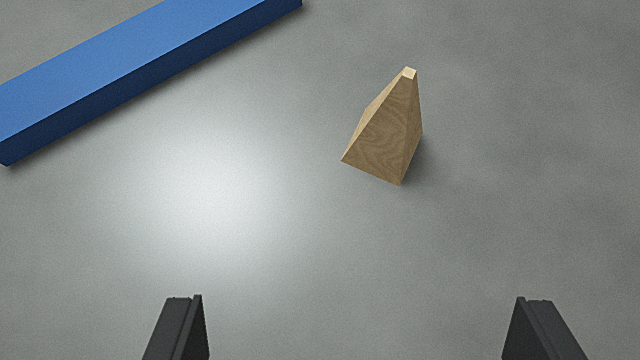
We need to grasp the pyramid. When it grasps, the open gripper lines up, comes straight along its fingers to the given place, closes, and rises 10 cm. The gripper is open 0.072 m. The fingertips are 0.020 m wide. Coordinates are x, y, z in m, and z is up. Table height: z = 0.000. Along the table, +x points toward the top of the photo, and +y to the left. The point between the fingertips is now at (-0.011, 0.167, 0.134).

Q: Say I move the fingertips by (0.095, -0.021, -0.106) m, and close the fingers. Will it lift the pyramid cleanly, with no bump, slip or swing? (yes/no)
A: yes

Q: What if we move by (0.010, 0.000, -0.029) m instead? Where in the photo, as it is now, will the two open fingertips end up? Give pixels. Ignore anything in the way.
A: (229, 292) and (467, 294)
